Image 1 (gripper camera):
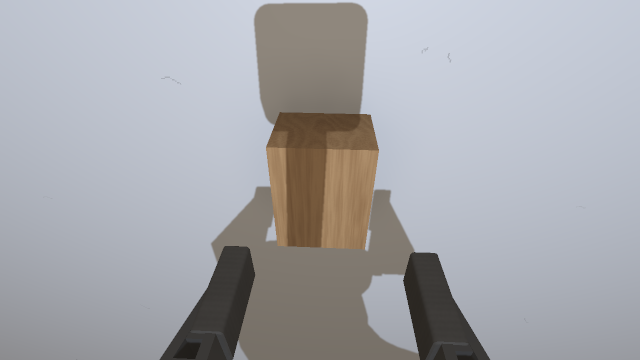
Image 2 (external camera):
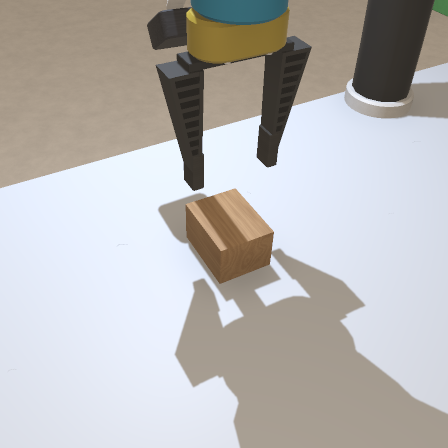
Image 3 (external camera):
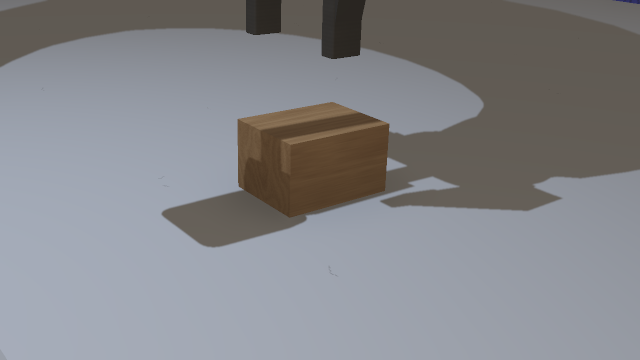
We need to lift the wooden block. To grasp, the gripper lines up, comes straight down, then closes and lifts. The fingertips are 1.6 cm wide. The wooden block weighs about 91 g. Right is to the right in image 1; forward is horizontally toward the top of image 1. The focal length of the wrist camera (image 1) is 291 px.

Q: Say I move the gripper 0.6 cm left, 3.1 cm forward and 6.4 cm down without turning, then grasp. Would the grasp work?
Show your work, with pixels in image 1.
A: Open fingertips: (262, 121) and (381, 123)
Their height above the table: 2.2 cm
Way in: clear.
The fingers overlap it by 1.9 cm from their tips.
Width at the pads: 5.2 cm
Once gripped, the pads press on it head-on.
Weight: about 91 g
Center of mass: (322, 181), 3.4 cm horizontally from the middle of where it's gripped
The pads can hold that.
Answer: Yes
